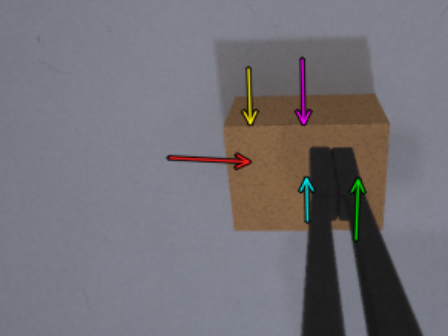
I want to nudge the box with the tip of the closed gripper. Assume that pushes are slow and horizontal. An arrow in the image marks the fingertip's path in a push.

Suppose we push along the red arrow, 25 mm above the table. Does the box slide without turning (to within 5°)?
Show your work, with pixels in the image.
The push goes from [169, 157] to [248, 161].
In the image, it goes mostly right.
The center of mass is at [306, 160]. Projected to the push's height, it's at [306, 166].
The push's line passes through the center of mass.
Pushing right, through the center of mass, slides it with almost no turn.
Answer: Yes.
